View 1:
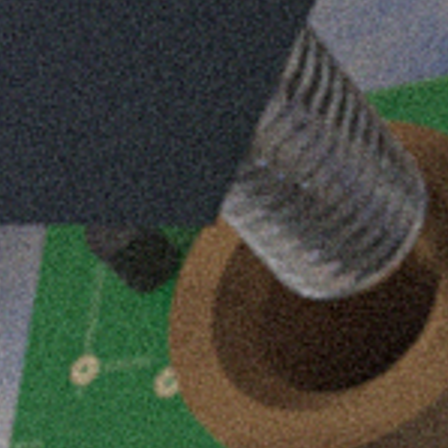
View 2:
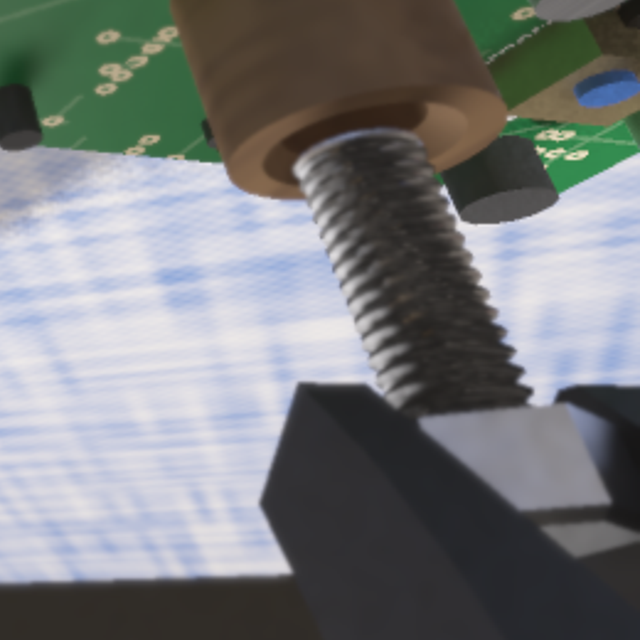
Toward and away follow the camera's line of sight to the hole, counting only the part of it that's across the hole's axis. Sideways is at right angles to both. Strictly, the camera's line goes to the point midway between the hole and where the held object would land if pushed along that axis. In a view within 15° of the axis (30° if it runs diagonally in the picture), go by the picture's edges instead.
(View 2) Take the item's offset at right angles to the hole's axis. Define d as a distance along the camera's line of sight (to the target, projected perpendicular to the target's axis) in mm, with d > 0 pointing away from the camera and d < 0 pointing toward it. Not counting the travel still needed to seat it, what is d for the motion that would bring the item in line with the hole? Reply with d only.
2.6

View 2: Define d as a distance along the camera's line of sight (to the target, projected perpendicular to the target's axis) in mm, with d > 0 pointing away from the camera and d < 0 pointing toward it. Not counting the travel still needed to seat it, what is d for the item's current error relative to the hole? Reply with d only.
-2.6

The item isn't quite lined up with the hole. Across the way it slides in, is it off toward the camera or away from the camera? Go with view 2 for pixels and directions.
toward
